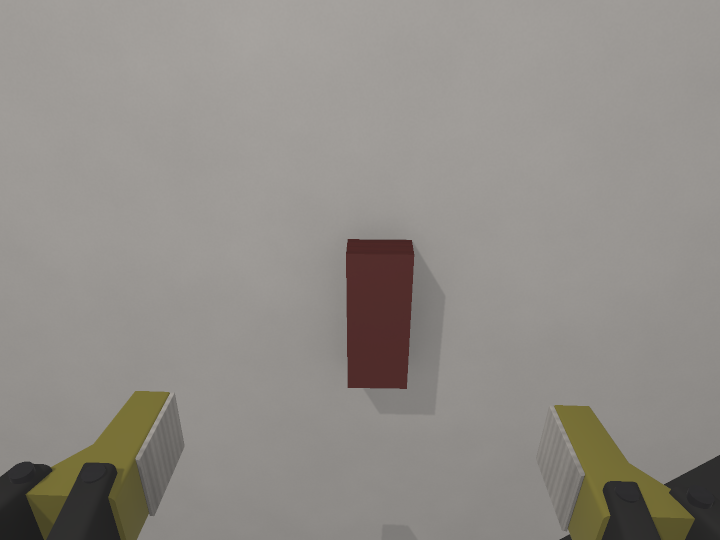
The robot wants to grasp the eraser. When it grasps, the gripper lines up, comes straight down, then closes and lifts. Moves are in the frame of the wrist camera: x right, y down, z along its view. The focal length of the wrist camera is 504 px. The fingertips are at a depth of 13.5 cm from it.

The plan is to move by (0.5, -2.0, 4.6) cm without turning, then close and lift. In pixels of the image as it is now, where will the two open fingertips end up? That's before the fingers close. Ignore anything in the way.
(240, 326) and (510, 335)

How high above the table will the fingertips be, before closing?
1.5 cm

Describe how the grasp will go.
The fingers miss it, and close on air.

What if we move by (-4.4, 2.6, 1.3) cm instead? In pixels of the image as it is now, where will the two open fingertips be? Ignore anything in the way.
(46, 495) and (375, 507)

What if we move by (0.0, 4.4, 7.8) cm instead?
(245, 469) and (475, 477)
